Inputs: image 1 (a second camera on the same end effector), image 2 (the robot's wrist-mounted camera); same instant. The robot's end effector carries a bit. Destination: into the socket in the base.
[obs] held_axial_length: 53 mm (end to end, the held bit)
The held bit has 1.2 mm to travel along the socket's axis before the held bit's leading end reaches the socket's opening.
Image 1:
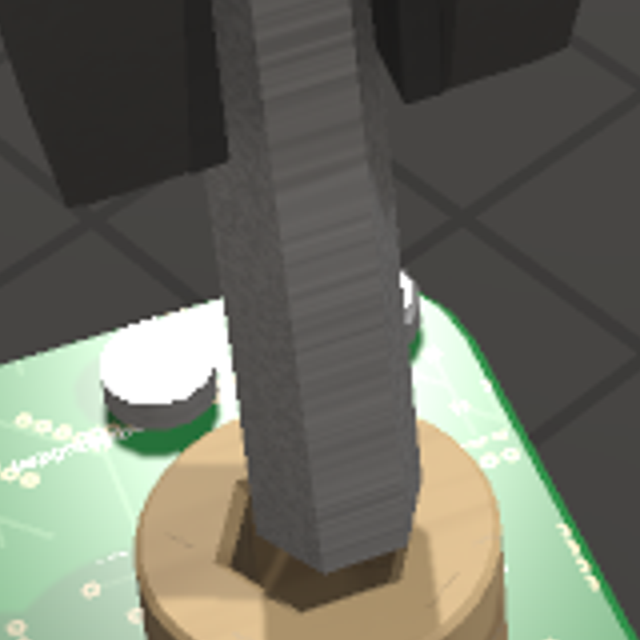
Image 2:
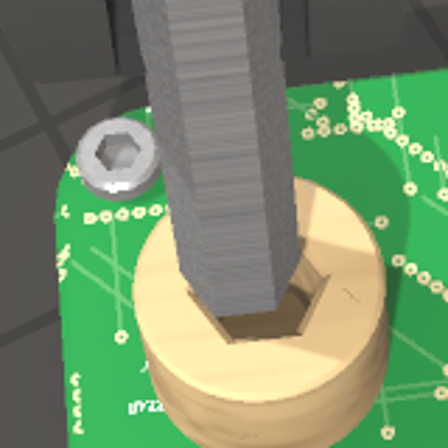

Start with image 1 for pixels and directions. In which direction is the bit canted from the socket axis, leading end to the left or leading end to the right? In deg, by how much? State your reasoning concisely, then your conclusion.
Leading end at (340, 513)
30 mm back along its center line: (284, 49)
If it were straight, that would be at (295, 56)
The difference has a component of 11.0 px to the left
At about 22.91 px/mm, that's 11.0 / 22.91 = 0.5 mm
Its top leans asin(0.5 / 30) = 1° that way, so its leading end points to the right
So: 1° right
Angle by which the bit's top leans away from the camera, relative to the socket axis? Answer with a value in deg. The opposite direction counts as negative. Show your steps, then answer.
If it were straight, the bit would be seen about 41° from end-on
It's seen about 42° from end-on
Its top leans 42 - 41 = 1° further from the camera, so its leading end points nearer to the camera
So: 1
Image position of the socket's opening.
(316, 530)
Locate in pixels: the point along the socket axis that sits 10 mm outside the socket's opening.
(302, 390)
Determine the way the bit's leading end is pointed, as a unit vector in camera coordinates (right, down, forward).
[0.07, 0.78, 0.62]
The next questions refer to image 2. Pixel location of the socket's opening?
(258, 281)
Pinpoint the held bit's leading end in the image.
(241, 269)
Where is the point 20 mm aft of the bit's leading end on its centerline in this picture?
(222, 133)
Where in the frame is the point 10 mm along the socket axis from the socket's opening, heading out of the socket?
(249, 215)
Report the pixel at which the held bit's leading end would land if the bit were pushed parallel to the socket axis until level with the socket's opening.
(242, 277)
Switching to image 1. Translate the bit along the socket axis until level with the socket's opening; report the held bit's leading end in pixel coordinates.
(342, 530)
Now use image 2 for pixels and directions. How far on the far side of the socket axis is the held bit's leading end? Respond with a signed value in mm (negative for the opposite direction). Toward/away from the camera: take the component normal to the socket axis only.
0.5
